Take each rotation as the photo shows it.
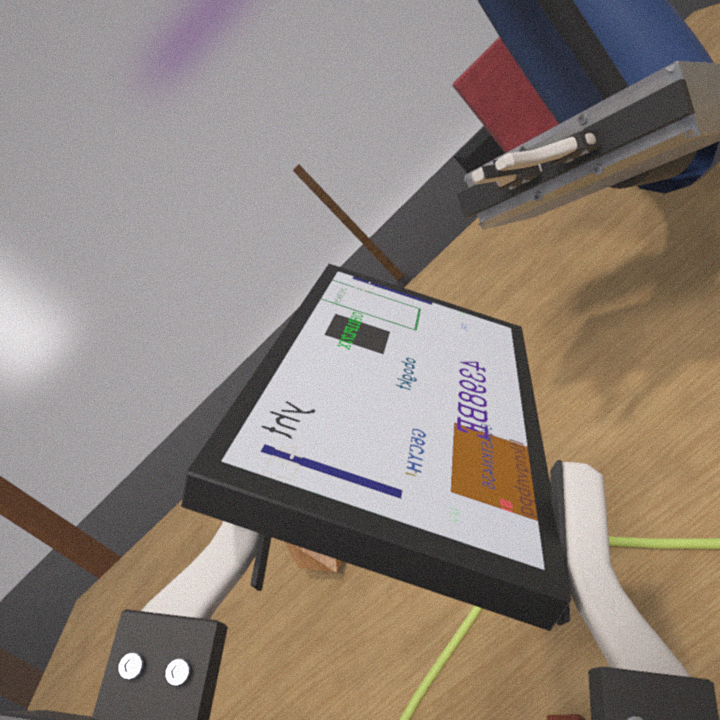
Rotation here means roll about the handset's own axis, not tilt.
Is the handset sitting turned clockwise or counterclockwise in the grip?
Clockwise
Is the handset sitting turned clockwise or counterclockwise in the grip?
Clockwise
